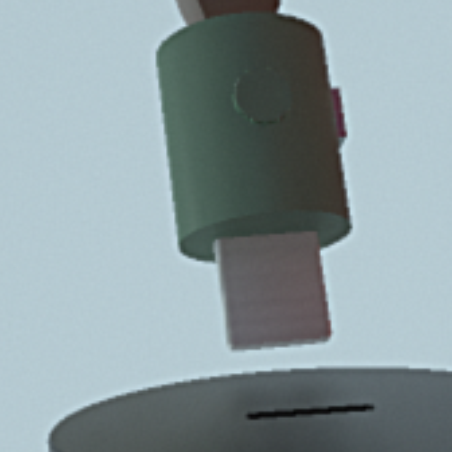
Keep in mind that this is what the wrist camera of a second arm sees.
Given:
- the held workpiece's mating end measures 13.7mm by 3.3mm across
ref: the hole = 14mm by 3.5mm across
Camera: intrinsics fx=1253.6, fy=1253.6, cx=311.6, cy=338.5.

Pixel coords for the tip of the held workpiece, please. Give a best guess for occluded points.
(280, 344)

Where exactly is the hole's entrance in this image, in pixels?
(310, 411)

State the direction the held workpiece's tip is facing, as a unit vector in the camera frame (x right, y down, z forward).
[0.14, 0.97, -0.21]

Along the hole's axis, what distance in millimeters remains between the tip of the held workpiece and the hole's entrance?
3.1 mm

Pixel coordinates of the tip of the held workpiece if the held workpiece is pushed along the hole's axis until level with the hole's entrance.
(281, 368)

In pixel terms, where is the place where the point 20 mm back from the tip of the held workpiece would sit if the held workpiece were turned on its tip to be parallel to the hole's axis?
(271, 189)

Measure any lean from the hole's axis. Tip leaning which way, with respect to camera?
Toward the camera.

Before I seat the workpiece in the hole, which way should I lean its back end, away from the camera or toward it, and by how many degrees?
Toward the camera, by 21 degrees.

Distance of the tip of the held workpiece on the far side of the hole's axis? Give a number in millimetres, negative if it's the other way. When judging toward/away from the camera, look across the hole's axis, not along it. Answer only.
27.7

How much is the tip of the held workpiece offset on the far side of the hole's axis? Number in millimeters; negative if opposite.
27.7

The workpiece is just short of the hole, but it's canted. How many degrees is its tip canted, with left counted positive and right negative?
-5°

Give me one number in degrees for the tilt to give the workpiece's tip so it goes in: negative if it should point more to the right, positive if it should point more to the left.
+5°

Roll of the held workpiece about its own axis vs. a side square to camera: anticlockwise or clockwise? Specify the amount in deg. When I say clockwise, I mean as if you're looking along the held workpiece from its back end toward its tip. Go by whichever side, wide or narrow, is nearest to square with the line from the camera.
11° anticlockwise
